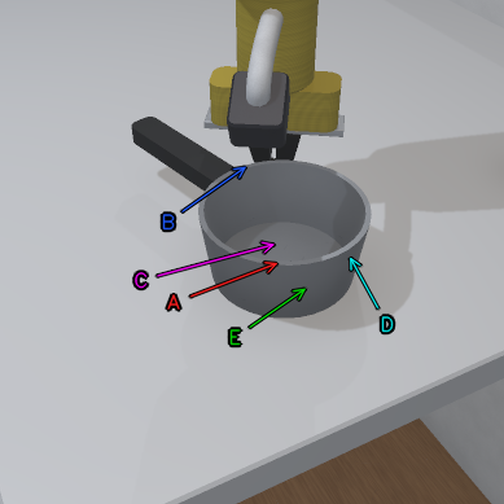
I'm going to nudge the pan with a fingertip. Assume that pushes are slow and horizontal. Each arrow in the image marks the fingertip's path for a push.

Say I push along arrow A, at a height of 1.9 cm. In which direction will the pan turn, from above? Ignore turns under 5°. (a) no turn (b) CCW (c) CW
b
